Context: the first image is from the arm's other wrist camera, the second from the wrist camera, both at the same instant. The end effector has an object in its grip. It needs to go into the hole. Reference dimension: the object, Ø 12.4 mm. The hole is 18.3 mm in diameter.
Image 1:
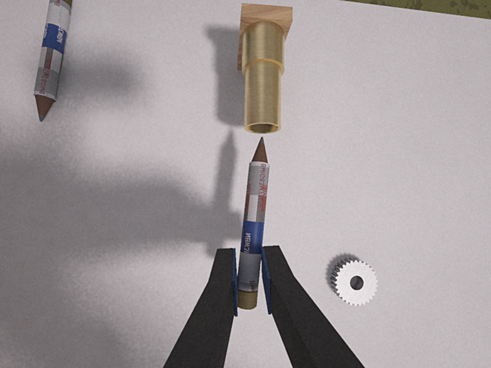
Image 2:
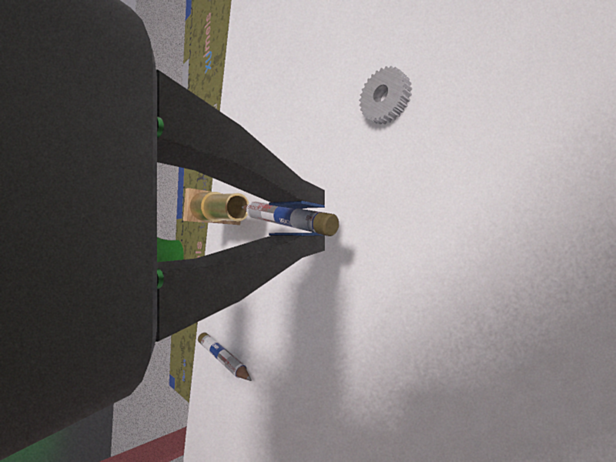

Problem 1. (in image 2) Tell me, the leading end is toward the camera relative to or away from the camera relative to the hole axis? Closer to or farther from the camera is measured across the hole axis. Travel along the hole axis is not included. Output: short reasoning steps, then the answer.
Image 2: leading end at (242, 207), hole at (237, 207)
Image 1: leading end at (262, 137), hole at (262, 128)
Let g be the gap along the axis, d the offset away from image 2's camera, and s the offset downward in image 2
s ≈ 0.1 mm
In image 2 it looks 3.7 mm out along the axis: 0.52 g + 0.85 d = 3.7
In image 1 it looks 5.0 mm out along the axis: 0.95 g + 0.3 d - 0.02 s = 5.0
Solving: g = 4.8 mm, d = 1.4 mm
So: away
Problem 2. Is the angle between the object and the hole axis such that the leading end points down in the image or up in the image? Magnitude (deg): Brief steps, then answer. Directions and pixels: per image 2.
Leading end at (242, 207)
50 mm back along its center line: (280, 214)
If it were straight, that would be at (284, 208)
The difference has a component of 6.8 px down in the image
At about 1.53 px/mm, that's 6.8 / 1.53 = 4.4 mm
Its back end leans asin(4.4 / 50) = 5° that way, so its leading end points up in the image
So: up, 5°
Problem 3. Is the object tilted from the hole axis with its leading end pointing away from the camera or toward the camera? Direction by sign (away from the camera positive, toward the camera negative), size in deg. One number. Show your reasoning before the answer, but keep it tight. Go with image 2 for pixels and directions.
If it were straight, the object would be seen about 32° from end-on
It's seen about 29° from end-on
Its back end leans 32 - 29 = 3° toward the camera, so its leading end points away from the camera
So: 3
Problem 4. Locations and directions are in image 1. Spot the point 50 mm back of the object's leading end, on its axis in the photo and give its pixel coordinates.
(253, 219)
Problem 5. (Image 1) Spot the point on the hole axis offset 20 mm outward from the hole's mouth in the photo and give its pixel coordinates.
(262, 161)
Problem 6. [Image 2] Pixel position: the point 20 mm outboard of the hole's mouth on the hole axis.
(252, 207)
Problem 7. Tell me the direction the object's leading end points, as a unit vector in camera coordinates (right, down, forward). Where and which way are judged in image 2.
[-0.65, -0.16, 0.74]
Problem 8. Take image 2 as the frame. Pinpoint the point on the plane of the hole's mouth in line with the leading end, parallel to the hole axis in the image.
(239, 207)
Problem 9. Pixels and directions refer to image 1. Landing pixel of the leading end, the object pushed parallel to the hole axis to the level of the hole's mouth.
(262, 129)
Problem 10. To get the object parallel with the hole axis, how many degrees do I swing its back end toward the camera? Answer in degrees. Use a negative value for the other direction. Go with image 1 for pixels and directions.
-4
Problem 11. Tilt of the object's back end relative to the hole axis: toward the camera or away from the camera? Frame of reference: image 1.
toward
